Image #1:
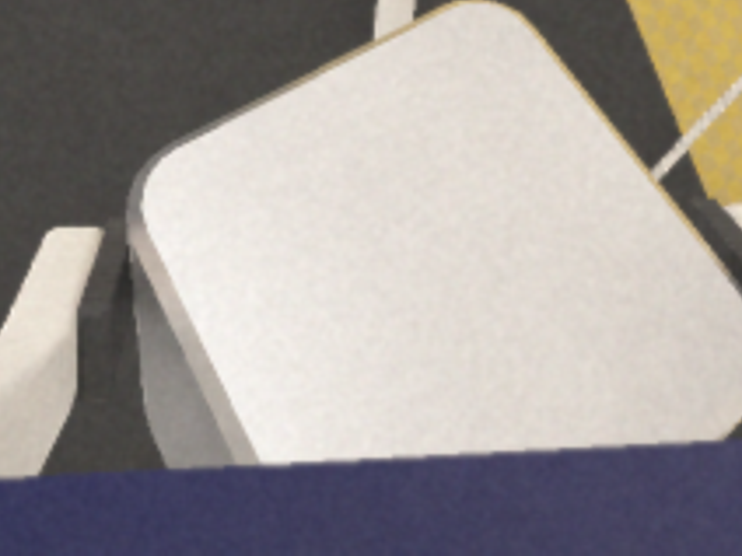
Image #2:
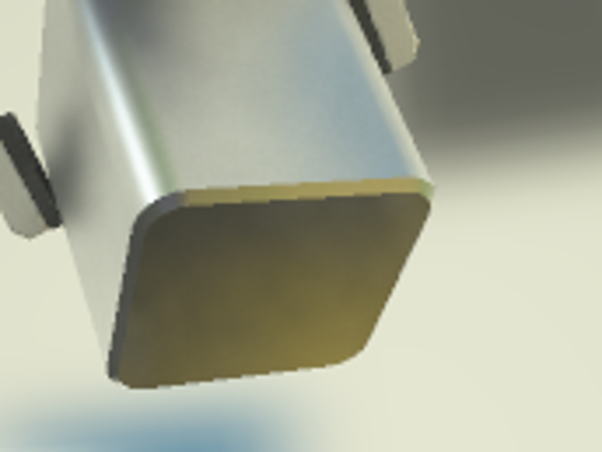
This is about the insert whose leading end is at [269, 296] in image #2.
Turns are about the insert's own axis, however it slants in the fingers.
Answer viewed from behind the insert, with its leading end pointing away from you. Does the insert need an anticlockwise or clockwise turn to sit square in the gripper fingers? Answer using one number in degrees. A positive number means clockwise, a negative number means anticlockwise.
29
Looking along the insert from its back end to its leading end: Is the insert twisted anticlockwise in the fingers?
yes
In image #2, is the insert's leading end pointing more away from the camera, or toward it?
toward
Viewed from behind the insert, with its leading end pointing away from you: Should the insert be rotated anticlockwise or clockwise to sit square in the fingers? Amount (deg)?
clockwise, 29°
